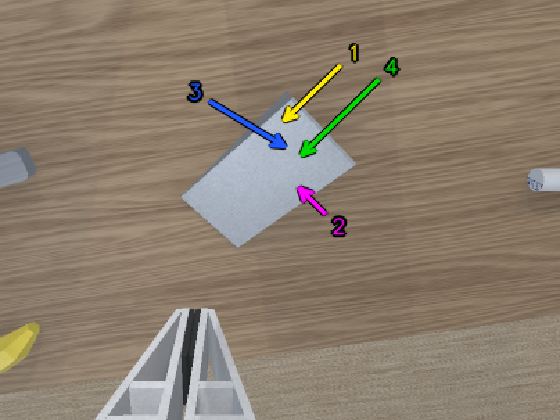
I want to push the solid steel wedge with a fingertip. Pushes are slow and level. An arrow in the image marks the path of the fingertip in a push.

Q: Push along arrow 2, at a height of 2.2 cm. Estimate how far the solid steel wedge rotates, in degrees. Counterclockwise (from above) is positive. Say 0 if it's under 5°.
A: 0
